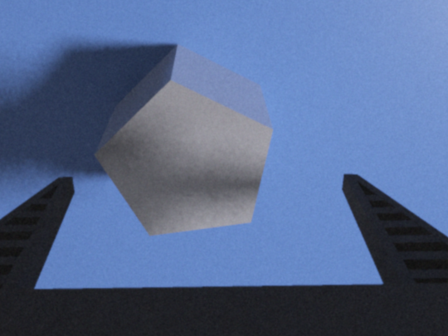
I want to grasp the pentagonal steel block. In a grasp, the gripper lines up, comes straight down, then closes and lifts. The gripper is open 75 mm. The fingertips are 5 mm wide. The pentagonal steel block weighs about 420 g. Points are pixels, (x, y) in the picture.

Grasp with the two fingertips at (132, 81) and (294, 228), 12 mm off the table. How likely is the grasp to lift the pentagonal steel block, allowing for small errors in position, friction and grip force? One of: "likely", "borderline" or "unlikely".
likely
